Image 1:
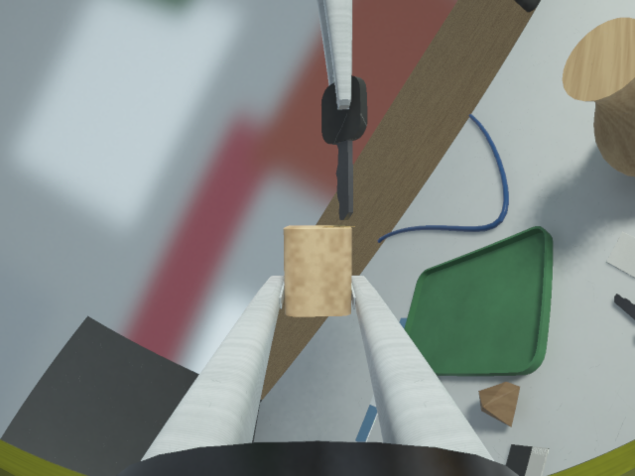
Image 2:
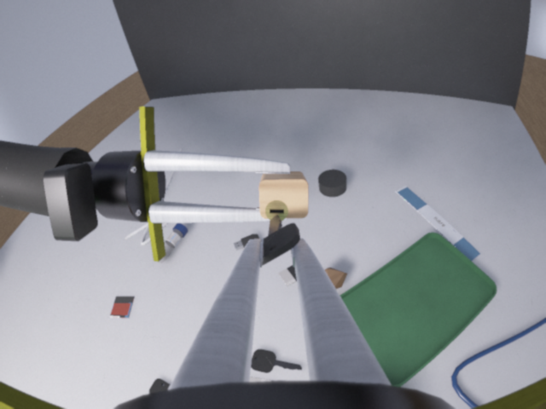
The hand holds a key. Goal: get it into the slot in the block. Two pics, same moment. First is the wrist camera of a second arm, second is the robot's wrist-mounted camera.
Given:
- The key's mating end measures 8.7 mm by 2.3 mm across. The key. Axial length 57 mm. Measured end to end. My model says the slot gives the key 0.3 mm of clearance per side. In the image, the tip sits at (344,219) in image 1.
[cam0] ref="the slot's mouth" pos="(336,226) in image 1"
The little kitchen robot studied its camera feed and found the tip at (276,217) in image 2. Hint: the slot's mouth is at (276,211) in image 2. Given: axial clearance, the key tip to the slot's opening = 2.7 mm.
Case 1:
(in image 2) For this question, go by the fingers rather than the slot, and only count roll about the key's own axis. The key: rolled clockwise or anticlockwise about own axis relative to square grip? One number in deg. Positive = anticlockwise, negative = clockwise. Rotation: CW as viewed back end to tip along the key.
32

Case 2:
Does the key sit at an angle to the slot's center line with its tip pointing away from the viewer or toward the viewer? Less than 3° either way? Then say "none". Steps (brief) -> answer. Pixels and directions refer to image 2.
Tip at (276,217)
50 mm back along its center line: (274,249)
If it were straight, that would be at (276,249)
The difference has a component of 0.3 px toward the viewer
At about 1.94 px/mm, that's 0.3 / 1.94 = 0.2 mm
Its back end leans asin(0.2 / 50) = 0° that way
Final answer: none

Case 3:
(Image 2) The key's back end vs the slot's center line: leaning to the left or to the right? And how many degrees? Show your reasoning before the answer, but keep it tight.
Tip at (276,217)
50 mm back along its center line: (274,249)
If it were straight, that would be at (276,249)
The difference has a component of 1.5 px to the left
At about 2.13 px/mm, that's 1.5 / 2.13 = 0.7 mm
Its back end leans asin(0.7 / 50) = 1° that way, so its tip points to the right
Final answer: 1° left

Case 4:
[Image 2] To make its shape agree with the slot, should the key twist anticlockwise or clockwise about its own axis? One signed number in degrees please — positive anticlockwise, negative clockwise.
-31

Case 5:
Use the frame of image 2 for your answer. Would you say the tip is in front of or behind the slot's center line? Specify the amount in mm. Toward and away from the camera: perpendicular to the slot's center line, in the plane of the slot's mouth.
3.0 mm behind
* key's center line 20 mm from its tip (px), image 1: (343,169)
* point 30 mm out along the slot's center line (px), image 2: (276,227)
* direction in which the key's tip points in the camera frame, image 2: [0.03, -0.26, 0.96]
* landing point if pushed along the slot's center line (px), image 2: (276,215)
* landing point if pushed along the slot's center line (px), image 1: (344,226)

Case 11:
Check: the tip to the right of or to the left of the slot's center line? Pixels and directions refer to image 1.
right

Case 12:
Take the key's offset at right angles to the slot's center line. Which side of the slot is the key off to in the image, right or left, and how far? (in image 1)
Right, 3.0 mm
